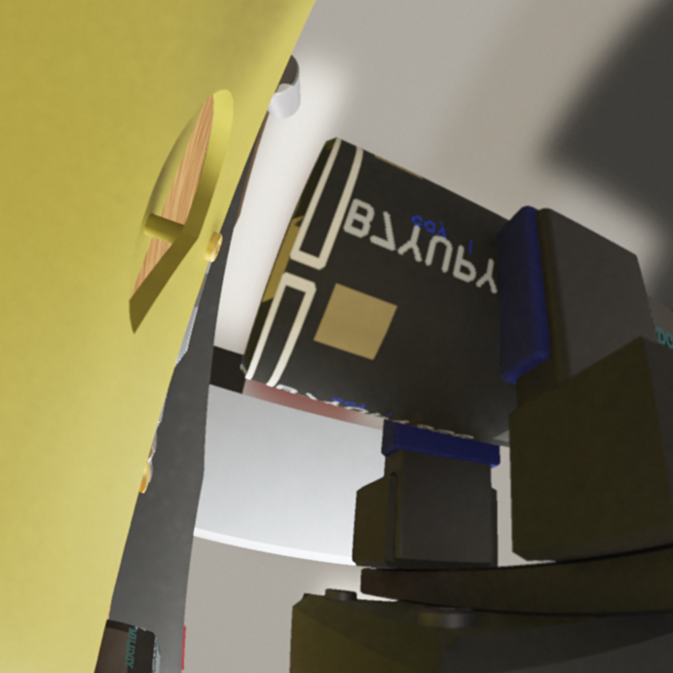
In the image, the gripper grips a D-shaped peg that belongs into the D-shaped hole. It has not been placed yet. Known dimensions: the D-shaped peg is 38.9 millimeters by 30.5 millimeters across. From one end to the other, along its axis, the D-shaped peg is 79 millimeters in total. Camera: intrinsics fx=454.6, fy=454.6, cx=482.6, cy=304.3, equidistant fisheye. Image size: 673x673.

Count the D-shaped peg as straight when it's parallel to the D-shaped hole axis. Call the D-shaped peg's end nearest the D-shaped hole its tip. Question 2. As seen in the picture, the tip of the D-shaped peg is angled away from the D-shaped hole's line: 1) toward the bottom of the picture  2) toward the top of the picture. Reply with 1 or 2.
2
